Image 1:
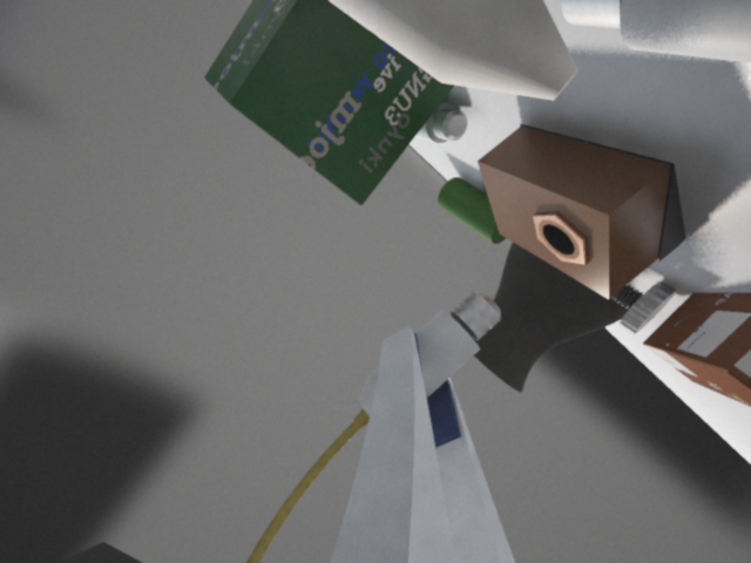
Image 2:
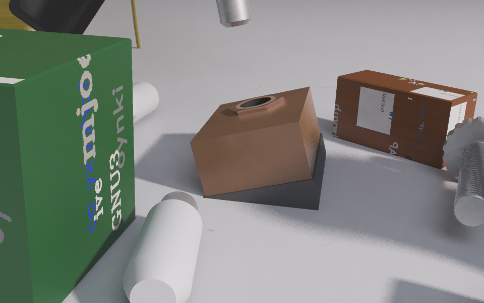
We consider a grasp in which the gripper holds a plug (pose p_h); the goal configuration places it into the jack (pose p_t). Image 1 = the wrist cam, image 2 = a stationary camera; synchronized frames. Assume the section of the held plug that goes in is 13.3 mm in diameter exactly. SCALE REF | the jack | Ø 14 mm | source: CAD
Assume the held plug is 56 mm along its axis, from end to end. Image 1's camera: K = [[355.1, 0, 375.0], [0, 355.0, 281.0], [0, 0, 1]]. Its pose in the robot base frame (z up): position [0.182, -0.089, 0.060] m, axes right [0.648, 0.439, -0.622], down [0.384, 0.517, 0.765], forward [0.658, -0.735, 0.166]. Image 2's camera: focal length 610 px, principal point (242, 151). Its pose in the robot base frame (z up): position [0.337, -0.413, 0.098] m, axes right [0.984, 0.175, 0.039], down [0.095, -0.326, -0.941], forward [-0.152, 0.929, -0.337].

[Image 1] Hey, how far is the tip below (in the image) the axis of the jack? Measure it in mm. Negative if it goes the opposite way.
2
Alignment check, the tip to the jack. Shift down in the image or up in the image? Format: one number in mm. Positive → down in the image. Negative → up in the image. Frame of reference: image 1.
-2
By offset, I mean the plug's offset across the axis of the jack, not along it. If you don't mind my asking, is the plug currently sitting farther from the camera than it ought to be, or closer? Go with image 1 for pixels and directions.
closer
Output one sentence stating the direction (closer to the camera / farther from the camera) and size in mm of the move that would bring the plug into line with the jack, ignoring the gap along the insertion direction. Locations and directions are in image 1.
Move it 2 mm farther from the camera.
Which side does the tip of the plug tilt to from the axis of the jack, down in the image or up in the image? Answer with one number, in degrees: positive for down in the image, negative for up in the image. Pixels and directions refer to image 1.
-3
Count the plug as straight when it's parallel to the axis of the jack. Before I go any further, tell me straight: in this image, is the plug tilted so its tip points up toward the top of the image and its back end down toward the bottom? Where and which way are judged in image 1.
Yes
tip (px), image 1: (490, 302)
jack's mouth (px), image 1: (558, 239)
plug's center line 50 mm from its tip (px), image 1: (383, 400)
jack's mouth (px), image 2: (255, 102)
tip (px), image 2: (236, 25)
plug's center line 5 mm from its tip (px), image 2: (234, 13)
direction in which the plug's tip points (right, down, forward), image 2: [0.19, 0.95, 0.26]
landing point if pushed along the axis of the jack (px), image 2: (255, 101)
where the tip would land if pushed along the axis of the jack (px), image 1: (563, 242)
